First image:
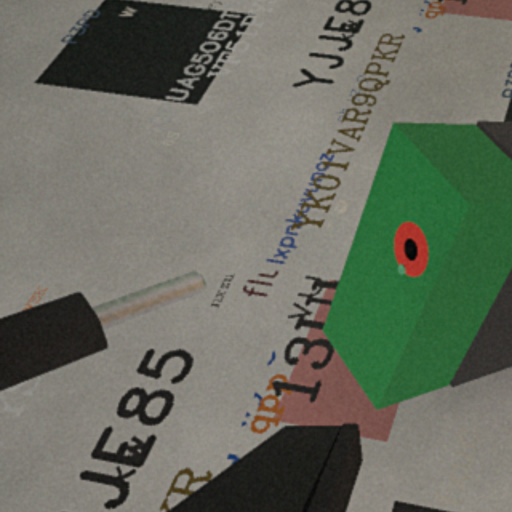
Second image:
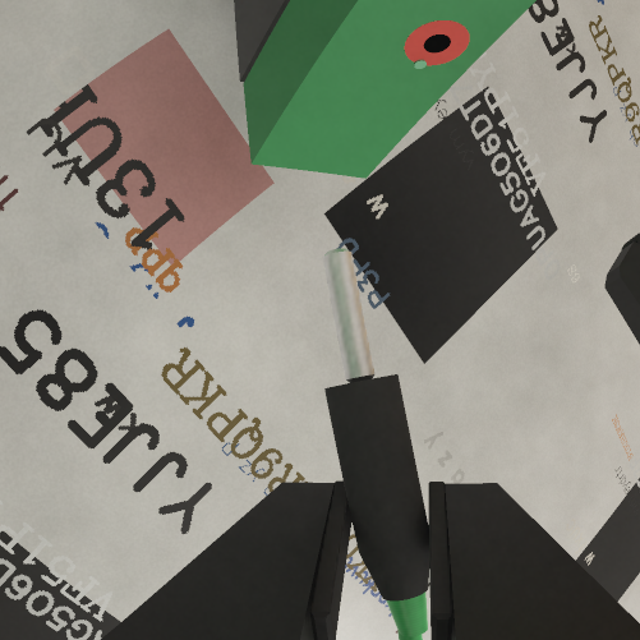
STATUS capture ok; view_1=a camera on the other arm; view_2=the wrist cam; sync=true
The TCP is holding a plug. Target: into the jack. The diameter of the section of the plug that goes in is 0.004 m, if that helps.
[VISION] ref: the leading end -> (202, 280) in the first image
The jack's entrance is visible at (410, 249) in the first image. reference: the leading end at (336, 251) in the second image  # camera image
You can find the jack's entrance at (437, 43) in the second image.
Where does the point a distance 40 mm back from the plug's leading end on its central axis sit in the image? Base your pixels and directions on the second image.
(394, 540)
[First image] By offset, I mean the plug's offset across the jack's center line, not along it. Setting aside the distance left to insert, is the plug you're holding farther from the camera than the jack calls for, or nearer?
Farther
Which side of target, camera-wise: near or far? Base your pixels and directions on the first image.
Far.
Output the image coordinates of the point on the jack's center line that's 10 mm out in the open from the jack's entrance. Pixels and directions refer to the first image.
(365, 256)
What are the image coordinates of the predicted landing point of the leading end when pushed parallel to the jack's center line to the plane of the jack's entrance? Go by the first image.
(350, 258)
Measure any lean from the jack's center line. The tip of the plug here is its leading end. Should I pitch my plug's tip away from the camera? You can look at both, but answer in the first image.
Yes.
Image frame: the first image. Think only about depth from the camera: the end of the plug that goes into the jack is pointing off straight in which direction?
Toward the camera
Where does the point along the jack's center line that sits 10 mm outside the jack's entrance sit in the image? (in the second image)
(452, 90)
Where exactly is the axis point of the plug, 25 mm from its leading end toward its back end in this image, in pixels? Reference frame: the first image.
(43, 338)
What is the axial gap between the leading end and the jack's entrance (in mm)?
30.3 mm
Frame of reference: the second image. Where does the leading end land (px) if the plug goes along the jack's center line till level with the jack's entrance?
(307, 84)
